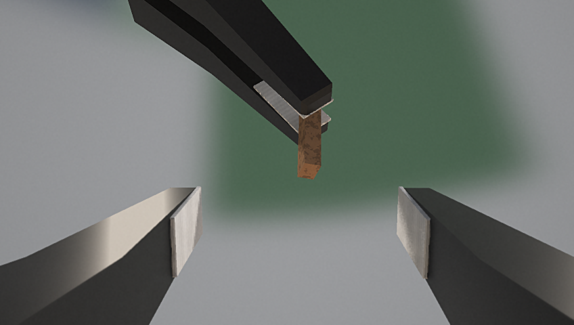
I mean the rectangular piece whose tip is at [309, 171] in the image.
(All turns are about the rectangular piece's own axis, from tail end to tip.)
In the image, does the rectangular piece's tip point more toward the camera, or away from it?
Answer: toward
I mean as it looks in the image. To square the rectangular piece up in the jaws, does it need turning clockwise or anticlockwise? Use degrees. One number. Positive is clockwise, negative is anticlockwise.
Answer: -14
